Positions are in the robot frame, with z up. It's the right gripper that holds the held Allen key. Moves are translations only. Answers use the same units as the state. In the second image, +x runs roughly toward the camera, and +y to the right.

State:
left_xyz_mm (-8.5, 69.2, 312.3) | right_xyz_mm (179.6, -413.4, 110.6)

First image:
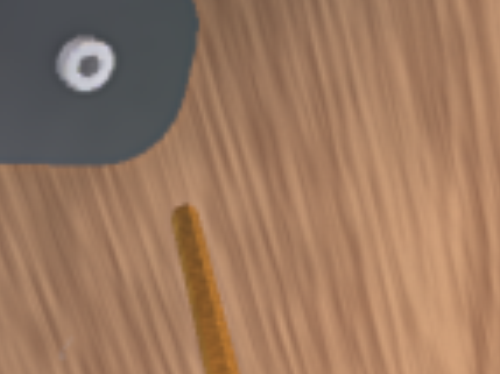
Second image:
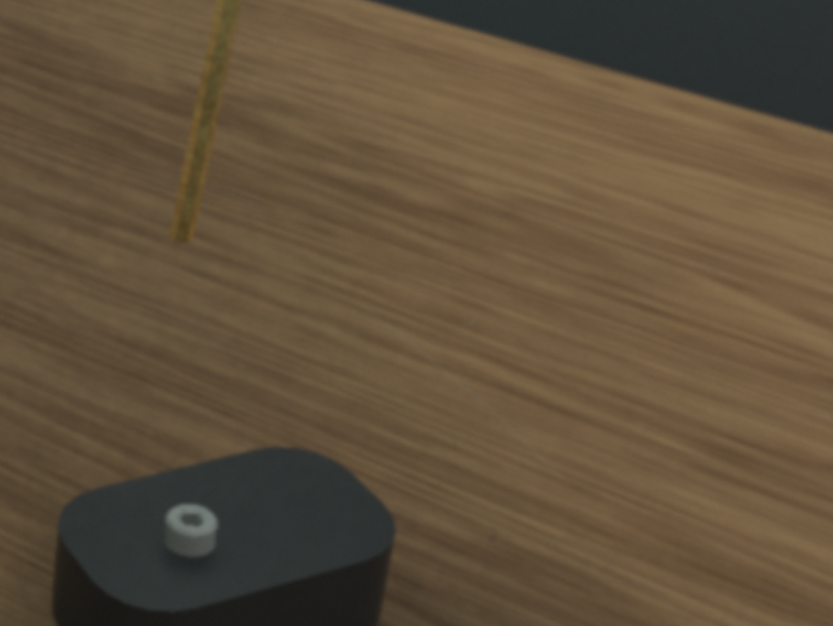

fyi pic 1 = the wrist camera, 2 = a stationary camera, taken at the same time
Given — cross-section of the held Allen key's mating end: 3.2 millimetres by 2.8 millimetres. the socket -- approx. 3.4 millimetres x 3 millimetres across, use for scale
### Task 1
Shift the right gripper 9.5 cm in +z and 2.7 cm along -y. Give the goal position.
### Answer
(179.6, -440.4, 205.6)
